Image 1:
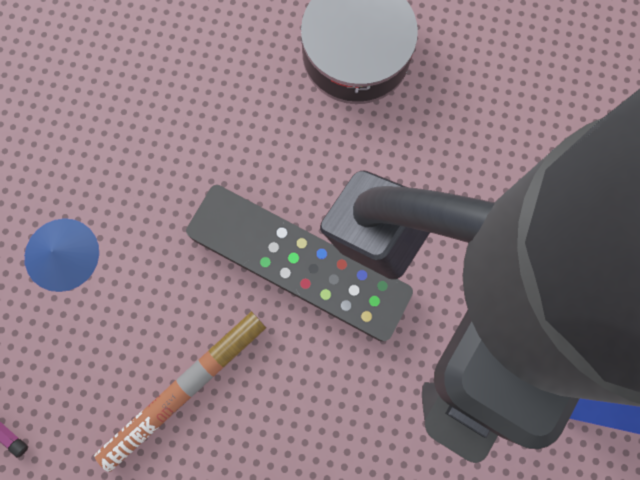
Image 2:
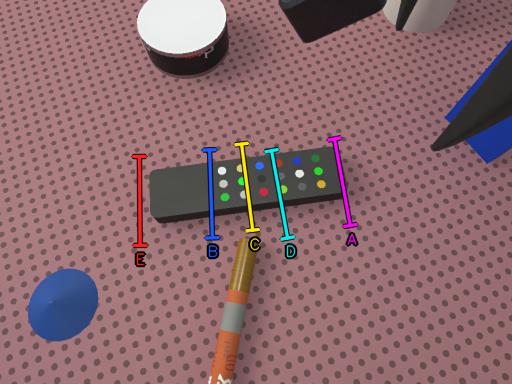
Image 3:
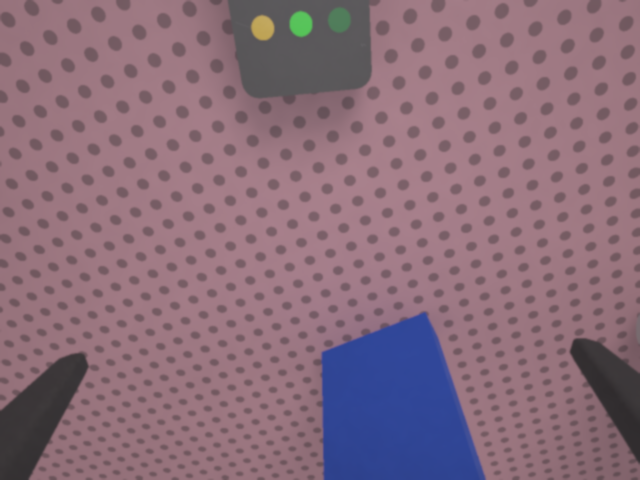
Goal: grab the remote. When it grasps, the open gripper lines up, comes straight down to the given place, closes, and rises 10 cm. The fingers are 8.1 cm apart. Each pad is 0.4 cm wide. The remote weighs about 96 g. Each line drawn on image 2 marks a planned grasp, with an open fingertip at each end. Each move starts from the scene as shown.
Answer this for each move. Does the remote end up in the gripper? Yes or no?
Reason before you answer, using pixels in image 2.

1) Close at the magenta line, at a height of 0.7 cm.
Open fingertips: (334, 138) and (350, 225)
Way in: clear.
The fingers overlap it by 1.0 cm from their tips.
They only catch its edge, so the first finger pushes it aside.
Answer: No

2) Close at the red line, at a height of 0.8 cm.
Open fingertips: (139, 156) and (140, 245)
Way in: clear.
Between the pads: nothing. They close 0.9 cm to the side of it.
Answer: No
